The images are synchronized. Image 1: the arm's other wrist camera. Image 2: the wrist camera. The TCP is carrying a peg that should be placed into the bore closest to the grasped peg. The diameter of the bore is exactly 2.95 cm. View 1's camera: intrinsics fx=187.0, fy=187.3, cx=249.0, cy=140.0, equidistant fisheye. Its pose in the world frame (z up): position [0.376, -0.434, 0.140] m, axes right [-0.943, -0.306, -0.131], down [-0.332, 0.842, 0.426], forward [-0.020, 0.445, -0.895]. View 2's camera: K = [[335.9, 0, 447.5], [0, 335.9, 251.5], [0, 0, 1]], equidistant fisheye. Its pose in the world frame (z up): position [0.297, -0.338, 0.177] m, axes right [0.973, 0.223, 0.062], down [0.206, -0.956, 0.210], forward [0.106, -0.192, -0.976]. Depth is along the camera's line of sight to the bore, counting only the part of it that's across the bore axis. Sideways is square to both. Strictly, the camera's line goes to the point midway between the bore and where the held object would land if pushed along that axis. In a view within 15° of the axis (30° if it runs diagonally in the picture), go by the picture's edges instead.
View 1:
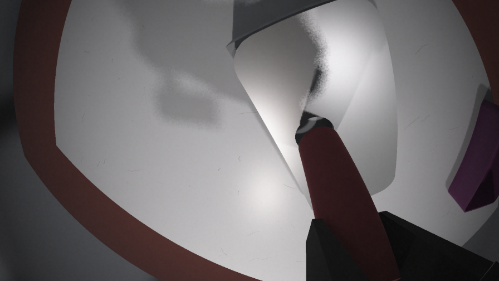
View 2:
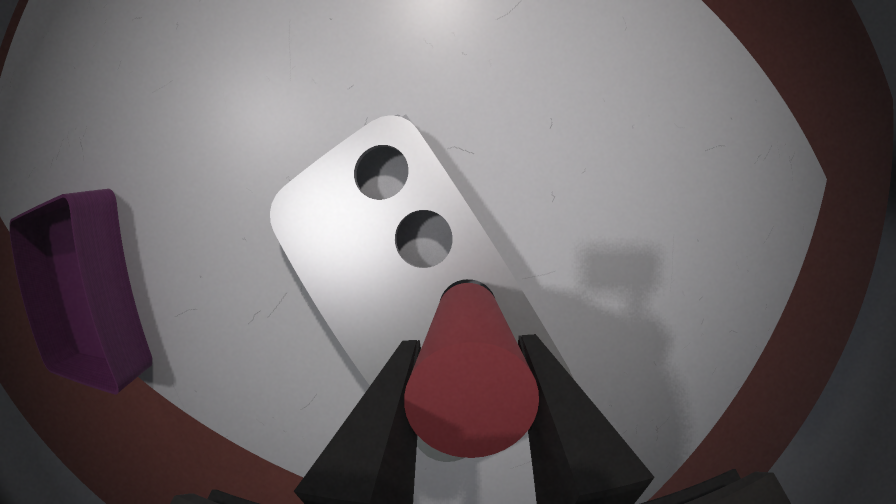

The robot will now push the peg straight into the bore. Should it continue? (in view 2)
Yes. It's lined up and straight, so push it straight in.

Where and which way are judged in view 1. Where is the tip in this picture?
x=319, y=145

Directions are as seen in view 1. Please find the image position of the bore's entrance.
x=315, y=135

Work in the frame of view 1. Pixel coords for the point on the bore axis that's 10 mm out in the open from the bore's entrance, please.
x=318, y=143

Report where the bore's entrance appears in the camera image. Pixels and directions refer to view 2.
x=467, y=307

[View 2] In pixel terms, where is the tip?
x=468, y=313

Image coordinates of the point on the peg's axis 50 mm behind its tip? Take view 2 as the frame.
x=469, y=346

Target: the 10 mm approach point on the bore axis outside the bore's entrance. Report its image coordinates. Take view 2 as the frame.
x=468, y=312

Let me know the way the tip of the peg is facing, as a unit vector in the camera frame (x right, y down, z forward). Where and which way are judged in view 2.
[0.05, -0.04, 1.00]

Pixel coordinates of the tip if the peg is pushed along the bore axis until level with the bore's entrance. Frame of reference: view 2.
x=467, y=307

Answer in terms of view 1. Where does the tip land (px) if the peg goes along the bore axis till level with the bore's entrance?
x=315, y=135
